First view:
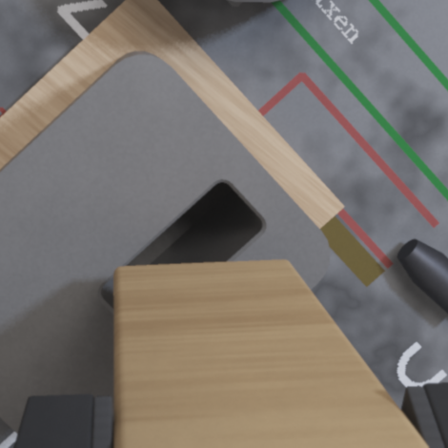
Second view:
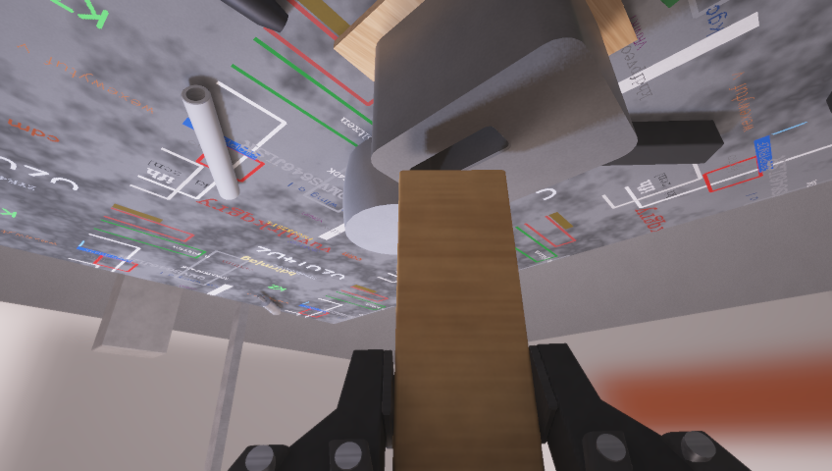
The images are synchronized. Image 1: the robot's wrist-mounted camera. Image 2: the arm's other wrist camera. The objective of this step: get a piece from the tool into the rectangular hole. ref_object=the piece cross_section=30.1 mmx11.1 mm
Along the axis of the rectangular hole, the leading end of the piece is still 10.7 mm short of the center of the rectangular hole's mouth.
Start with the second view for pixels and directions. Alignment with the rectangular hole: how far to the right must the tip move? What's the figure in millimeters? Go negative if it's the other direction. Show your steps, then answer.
Tip at [451, 181], rectangular hole at [457, 159]
Gap along the axis ≈ 10.7 mm
Pushed straight in, it lands at [448, 152]
Its miss has a component of 8.0 px to the left
Scale that way ≈ 3.26 px/mm
Offset = 8.0 / 3.26 = 2.5 mm
Answer: 2.5
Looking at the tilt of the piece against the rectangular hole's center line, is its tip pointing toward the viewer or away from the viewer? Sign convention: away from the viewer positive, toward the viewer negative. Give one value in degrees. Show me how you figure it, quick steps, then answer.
Tip at [451, 181]
50 mm back along its center line: [460, 356]
If it were straight, that would be at [463, 356]
The difference has a component of 0.7 px toward the viewer
At about 0.79 px/mm, that's 0.7 / 0.79 = 0.9 mm
Its back end leans asin(0.9 / 50) = 1° that way, so its tip points away from the viewer
Answer: 1
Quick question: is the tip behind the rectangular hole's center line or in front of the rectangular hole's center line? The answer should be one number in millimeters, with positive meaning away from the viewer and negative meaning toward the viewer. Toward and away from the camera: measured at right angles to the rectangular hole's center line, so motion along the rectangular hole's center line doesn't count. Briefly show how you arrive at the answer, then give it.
The second view: tip at [451, 181], rectangular hole at [457, 159]
The first view: tip at [203, 294], rectangular hole at [181, 259]
Let g be the gap along the axis, d the offset away from the second view's camera, and s the offset to the right in the second view
s ≈ -2.5 mm
In the second view it looks 6.2 mm out along the axis: 0.79 g + 0.61 d + 0.01 s = 6.2
In the first view it looks 6.5 mm out along the axis: 0.26 g - 0.96 d - 0.07 s = 6.5
Solving: g = 10.7 mm, d = -3.7 mm
Answer: -3.7
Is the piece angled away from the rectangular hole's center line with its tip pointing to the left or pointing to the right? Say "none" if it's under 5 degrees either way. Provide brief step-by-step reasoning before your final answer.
Tip at [451, 181]
50 mm back along its center line: [460, 356]
If it were straight, that would be at [463, 356]
The difference has a component of 3.4 px to the left
At about 4.28 px/mm, that's 3.4 / 4.28 = 0.8 mm
Its back end leans asin(0.8 / 50) = 1° that way, so its tip points to the right
Answer: none
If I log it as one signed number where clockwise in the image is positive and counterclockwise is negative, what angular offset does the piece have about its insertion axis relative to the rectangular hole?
41°
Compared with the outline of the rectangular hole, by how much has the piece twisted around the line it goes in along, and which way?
Clockwise, 41°.
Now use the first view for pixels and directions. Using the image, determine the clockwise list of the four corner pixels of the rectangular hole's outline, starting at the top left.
[96, 293], [223, 178], [267, 226], [141, 339]
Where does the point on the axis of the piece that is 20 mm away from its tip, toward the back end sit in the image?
[217, 336]
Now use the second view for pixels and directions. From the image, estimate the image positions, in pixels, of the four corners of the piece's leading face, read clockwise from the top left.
[399, 170], [506, 169], [499, 192], [400, 192]
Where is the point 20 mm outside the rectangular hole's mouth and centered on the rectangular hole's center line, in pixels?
[462, 214]
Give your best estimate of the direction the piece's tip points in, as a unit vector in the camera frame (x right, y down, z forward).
[0.01, -0.88, 0.47]
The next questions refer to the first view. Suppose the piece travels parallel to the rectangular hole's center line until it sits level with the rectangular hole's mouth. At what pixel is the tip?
[198, 277]
